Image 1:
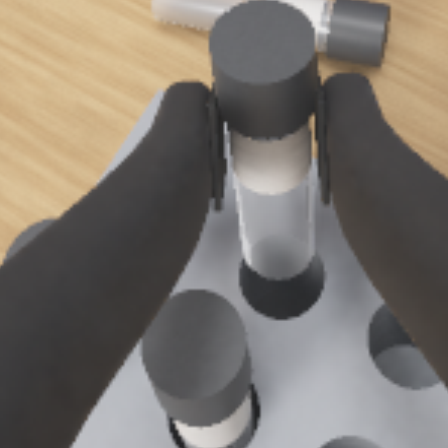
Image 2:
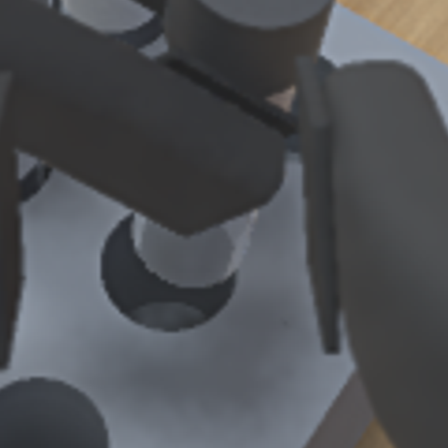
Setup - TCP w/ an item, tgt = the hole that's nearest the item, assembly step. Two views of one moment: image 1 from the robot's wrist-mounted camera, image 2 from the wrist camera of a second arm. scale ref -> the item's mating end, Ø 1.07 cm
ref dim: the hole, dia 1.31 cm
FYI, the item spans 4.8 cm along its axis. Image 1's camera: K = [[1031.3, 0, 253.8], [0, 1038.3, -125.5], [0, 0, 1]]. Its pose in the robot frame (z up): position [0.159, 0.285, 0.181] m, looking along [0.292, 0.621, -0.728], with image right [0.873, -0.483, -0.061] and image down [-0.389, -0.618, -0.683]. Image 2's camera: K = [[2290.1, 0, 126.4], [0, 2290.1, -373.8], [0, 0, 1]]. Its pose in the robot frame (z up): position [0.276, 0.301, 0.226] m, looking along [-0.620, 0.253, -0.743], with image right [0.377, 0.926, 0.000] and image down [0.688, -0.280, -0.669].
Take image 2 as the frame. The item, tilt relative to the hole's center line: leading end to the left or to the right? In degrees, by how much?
5° left
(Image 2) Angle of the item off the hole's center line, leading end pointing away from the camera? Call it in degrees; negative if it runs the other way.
1
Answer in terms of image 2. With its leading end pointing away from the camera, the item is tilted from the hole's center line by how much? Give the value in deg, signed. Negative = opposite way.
1
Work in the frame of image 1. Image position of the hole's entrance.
(281, 275)
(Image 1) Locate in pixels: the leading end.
(278, 248)
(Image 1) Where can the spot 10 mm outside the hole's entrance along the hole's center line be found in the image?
(279, 247)
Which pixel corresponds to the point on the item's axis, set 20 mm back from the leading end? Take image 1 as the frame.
(272, 172)
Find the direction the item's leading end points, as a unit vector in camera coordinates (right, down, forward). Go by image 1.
[0.06, 0.75, 0.66]
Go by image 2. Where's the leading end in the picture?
(189, 238)
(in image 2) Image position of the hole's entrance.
(169, 266)
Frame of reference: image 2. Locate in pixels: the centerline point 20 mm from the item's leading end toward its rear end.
(215, 132)
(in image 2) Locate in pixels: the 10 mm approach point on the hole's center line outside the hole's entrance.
(170, 215)
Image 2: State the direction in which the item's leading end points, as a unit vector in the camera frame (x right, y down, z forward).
[-0.09, 0.65, 0.75]
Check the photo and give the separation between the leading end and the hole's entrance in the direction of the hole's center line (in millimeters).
6
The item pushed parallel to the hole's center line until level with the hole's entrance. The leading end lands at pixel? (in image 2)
(187, 266)
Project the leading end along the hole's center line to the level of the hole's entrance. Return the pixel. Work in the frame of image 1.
(280, 264)
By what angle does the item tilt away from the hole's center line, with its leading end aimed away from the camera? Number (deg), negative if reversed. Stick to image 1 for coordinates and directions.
-5
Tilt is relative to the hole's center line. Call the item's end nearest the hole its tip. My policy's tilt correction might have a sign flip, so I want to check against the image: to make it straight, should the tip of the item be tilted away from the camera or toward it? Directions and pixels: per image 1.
The tip should be tilted away from the camera.
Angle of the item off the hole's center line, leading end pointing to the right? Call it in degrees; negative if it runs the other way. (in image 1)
-1
